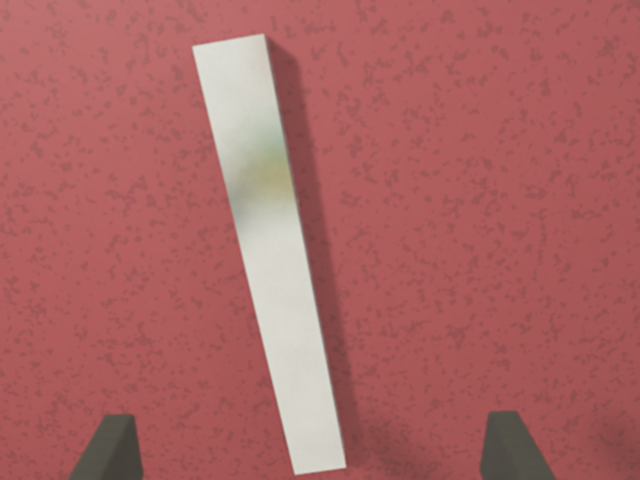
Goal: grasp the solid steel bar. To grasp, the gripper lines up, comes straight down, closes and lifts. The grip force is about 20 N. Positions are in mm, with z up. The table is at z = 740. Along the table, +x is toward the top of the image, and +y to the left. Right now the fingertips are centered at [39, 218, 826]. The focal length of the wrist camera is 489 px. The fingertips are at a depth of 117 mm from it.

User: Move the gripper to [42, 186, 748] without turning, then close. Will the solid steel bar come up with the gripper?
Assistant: No.

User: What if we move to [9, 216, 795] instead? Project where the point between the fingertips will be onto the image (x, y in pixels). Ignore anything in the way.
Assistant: [317, 443]

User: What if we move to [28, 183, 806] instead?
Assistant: [434, 418]
